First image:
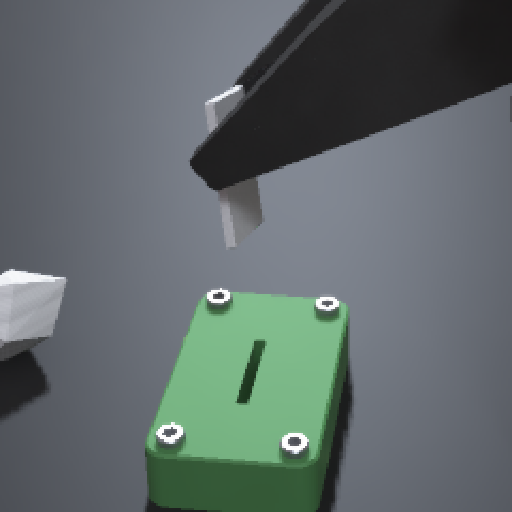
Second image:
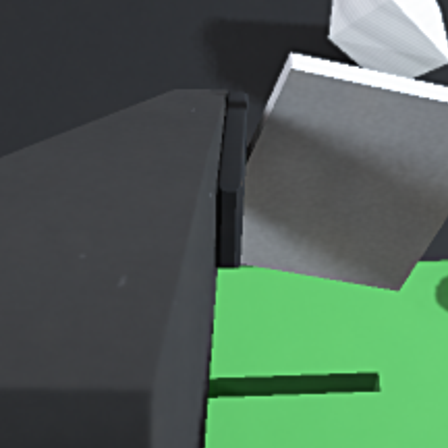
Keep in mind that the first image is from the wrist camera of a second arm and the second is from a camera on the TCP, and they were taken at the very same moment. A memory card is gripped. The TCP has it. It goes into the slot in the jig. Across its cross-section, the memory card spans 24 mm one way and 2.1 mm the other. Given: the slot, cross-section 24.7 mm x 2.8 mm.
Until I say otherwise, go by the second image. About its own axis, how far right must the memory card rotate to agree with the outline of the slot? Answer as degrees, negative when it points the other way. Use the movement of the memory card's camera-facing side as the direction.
3
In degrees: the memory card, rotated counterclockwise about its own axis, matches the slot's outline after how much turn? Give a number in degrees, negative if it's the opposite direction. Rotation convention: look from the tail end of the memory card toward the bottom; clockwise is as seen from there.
3
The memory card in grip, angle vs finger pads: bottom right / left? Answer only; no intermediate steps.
Left
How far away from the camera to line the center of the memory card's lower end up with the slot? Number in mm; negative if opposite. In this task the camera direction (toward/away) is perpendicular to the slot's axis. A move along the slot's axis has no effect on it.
-0.2
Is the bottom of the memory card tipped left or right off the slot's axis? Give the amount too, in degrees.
15 degrees left
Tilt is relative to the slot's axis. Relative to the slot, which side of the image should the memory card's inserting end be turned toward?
Right
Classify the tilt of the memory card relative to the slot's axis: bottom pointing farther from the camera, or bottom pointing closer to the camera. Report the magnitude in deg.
13 degrees closer
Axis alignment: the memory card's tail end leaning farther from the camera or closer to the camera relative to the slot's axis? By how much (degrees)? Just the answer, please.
13 degrees farther
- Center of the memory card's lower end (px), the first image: (245, 234)
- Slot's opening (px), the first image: (251, 371)
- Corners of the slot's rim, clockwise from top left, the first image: (254, 340), (266, 340), (247, 404), (235, 403)
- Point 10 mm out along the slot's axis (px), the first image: (250, 335)
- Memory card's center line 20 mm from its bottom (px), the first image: (232, 147)
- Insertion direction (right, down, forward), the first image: [-0.01, 0.90, 0.43]
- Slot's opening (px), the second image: (292, 384)
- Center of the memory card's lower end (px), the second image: (302, 268)
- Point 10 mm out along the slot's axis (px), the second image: (295, 358)
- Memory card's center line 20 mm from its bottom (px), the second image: (362, 159)
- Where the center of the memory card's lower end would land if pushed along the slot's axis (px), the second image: (290, 383)
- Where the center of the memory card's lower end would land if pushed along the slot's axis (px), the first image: (250, 371)
